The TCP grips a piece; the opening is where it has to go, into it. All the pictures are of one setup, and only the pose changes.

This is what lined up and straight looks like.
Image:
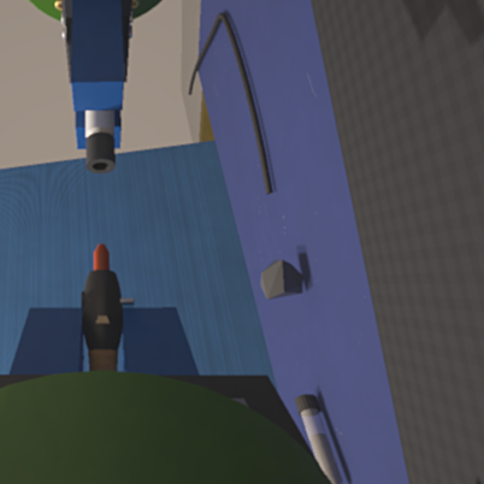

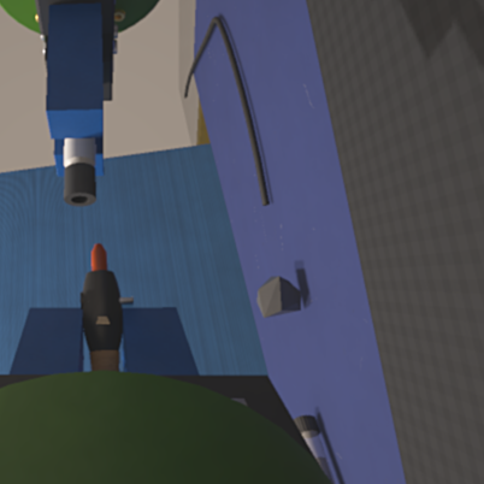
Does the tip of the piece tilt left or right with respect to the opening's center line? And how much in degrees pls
2 deg left
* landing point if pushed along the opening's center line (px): [97, 208]

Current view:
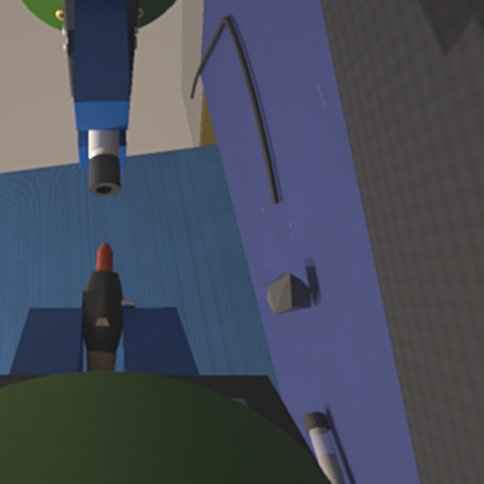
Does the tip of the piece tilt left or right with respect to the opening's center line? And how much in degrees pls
3 deg right
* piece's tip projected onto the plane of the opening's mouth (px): [105, 195]

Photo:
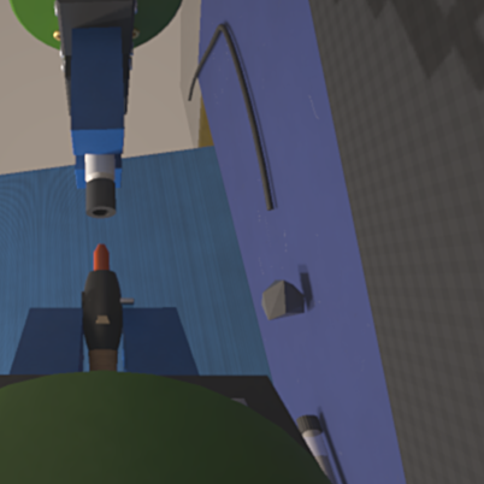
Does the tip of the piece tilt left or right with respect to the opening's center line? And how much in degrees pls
0 deg
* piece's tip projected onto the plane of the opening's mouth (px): [101, 208]

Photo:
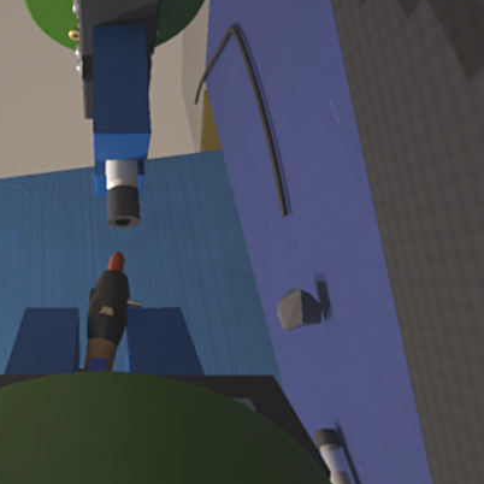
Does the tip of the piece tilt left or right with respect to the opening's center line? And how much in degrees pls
10 deg right
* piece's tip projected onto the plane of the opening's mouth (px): [118, 235]

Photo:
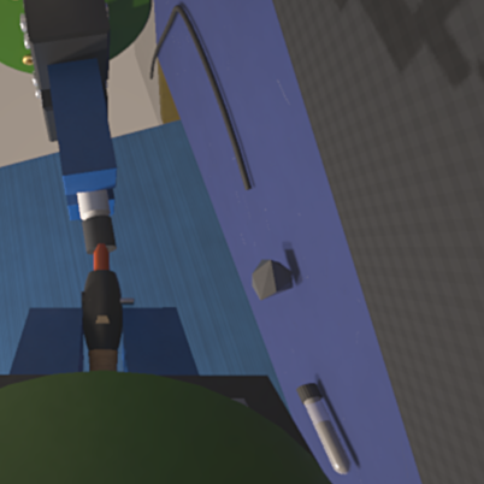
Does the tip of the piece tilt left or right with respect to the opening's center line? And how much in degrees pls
8 deg right
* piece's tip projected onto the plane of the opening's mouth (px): [101, 243]

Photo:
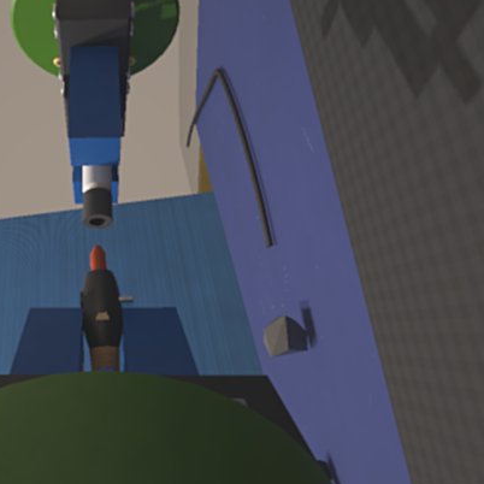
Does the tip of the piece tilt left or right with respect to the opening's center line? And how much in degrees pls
3 deg left
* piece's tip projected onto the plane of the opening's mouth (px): [97, 219]

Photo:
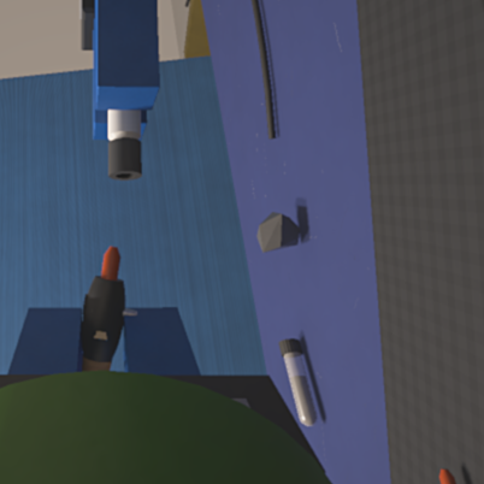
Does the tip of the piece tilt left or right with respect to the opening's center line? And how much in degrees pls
9 deg right
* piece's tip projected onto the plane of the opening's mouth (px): [113, 175]
